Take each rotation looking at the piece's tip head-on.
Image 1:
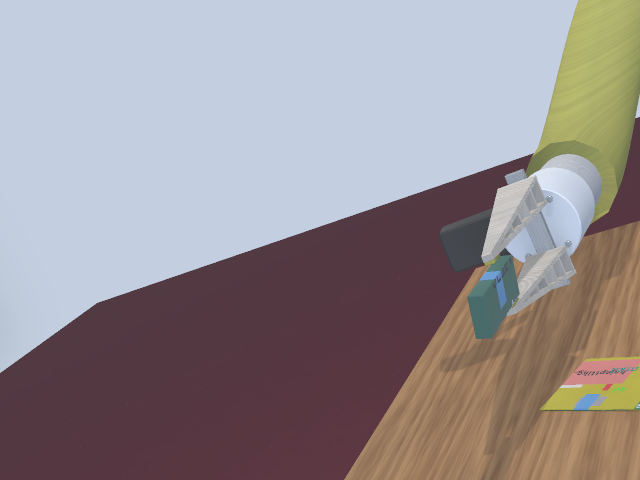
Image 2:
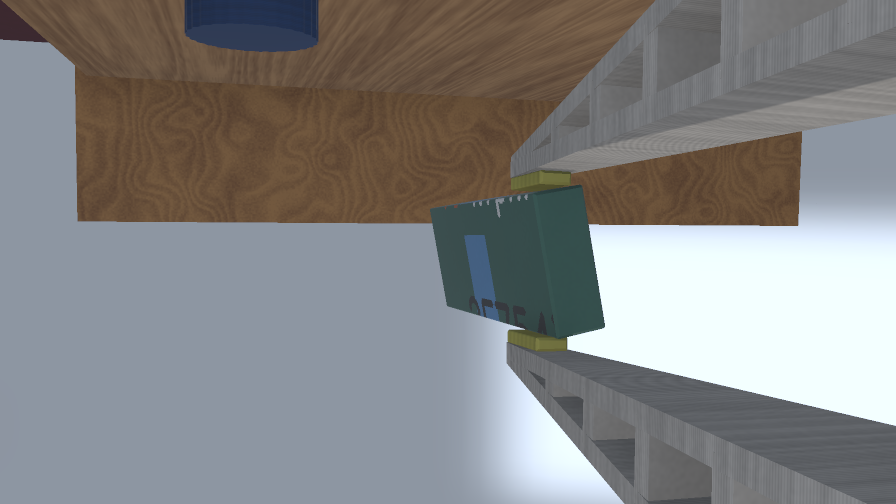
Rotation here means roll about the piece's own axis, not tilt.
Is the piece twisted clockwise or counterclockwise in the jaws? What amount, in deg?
12° clockwise
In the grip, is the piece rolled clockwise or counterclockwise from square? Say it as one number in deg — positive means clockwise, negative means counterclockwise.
+12
